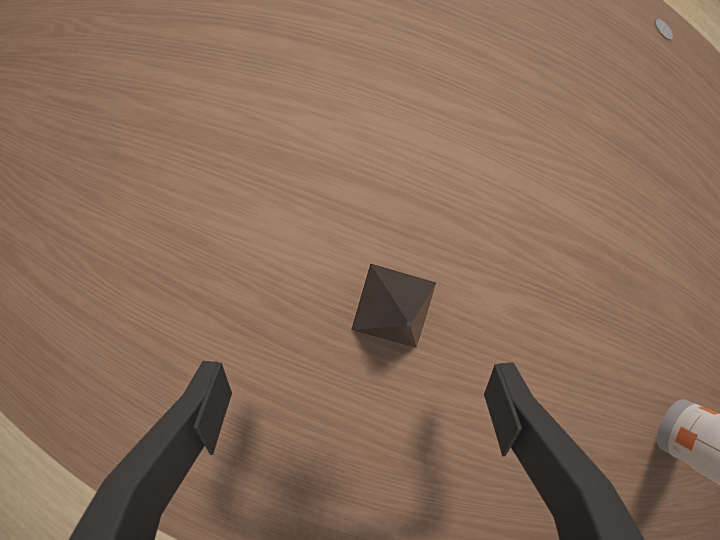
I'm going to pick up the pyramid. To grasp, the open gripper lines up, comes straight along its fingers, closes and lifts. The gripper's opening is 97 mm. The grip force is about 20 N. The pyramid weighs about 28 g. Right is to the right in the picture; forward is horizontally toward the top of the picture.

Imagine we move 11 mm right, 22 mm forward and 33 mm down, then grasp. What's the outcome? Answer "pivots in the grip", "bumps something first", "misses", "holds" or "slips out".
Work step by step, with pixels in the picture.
Open fingertips: [273, 310] and [488, 310]
Their height above the table: 41 mm
Way in: clear.
The fingers overlap it by 18 mm from their tips.
Width at the pads: 15 mm
Once gripped, the pads press on it about 20° from head-on.
Weight: about 28 g
Center of mass: [397, 309]
The pads can hold that.
Answer: holds

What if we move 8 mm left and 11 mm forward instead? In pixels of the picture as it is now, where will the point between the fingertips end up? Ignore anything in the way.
[334, 353]

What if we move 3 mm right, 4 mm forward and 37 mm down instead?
[363, 348]

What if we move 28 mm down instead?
[358, 362]

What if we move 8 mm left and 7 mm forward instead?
[334, 364]

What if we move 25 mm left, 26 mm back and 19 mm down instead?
[299, 424]

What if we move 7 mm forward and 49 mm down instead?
[357, 336]

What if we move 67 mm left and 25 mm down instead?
[208, 359]

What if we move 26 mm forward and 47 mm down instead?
[358, 298]
